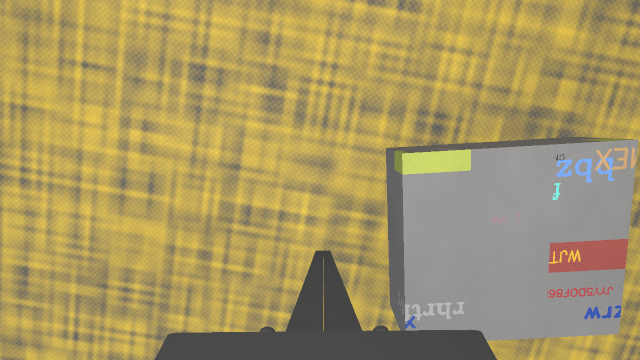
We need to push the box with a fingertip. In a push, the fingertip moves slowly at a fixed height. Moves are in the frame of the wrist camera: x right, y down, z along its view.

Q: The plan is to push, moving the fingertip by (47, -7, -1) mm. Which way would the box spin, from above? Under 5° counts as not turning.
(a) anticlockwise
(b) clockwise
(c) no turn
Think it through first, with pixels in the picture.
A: The push goes from (323, 254) to (424, 240).
In the picture, it goes mostly right.
The center of mass is at (494, 234). Projected to the push's height, it's at (490, 232).
The push's line passes through the center of mass.
Pushing right, through the center of mass, slides it with almost no turn.
Answer: c
